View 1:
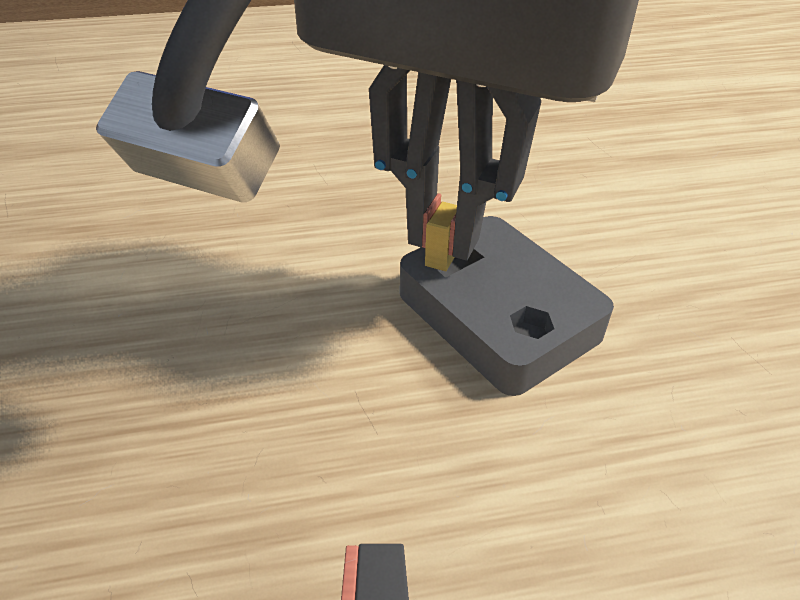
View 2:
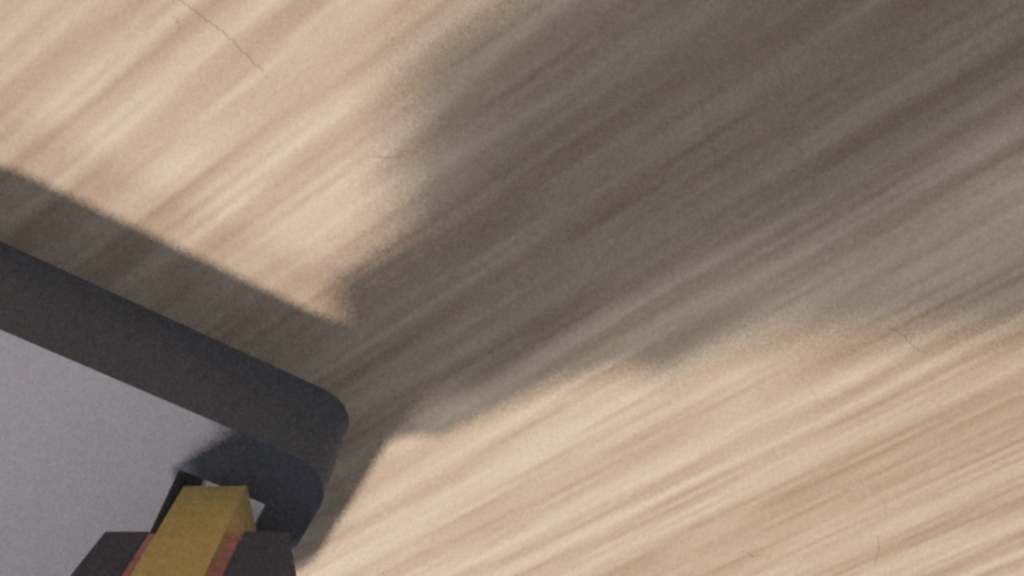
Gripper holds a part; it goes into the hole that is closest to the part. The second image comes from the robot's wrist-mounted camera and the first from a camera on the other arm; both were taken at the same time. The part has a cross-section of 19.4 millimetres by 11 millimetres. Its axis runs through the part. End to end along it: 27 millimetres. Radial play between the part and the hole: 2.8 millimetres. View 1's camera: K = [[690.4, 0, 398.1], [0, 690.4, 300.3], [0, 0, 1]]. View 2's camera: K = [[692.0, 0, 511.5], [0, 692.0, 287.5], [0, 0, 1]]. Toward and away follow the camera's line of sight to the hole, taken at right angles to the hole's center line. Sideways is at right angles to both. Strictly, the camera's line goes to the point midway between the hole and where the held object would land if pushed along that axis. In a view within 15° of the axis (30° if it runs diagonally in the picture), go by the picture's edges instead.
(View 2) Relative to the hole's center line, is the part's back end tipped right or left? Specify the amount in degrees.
right, 1 deg
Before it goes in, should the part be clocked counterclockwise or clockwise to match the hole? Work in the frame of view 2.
clockwise
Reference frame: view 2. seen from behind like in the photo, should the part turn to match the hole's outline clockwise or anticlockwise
clockwise
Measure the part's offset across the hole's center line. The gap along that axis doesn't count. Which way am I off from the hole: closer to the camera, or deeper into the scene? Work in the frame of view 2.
Closer to the camera.
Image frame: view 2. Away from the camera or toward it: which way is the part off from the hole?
toward
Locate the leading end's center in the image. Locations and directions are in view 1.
(442, 257)
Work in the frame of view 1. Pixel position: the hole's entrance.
(454, 258)
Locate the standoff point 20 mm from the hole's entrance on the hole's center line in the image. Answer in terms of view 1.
(457, 226)
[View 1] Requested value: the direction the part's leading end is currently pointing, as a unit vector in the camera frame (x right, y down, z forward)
[0.00, 0.72, 0.69]
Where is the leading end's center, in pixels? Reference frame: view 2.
(226, 524)
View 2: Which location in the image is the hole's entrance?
(200, 533)
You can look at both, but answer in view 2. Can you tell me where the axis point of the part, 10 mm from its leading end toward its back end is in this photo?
(205, 568)
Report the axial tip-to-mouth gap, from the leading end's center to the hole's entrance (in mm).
0.3 mm
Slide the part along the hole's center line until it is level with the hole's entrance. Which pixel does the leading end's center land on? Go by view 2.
(227, 523)
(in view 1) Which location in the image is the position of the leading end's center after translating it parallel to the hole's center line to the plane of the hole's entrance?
(442, 258)
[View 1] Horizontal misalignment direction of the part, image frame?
left
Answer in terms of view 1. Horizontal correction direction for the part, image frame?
right
